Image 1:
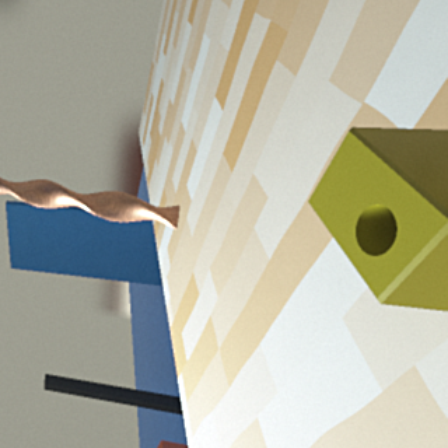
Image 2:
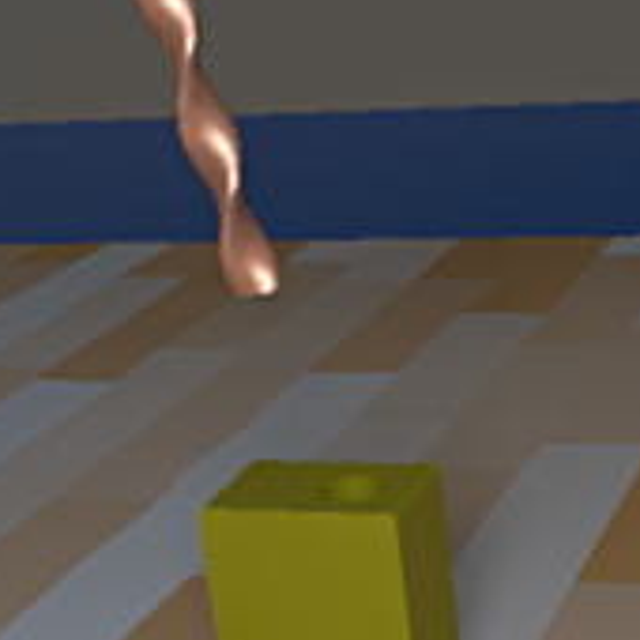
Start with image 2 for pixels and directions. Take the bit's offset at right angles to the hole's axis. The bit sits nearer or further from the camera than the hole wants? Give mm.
Nearer, 3.9 mm.

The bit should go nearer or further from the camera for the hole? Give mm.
Further, 3.9 mm.

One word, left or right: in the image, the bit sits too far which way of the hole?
left

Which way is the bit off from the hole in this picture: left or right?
left

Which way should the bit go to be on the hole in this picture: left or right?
right

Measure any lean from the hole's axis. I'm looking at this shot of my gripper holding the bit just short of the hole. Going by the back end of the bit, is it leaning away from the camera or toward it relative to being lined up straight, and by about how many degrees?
Away from the camera, 4°

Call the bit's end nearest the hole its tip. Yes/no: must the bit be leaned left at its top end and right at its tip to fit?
no

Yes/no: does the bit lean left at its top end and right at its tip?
yes
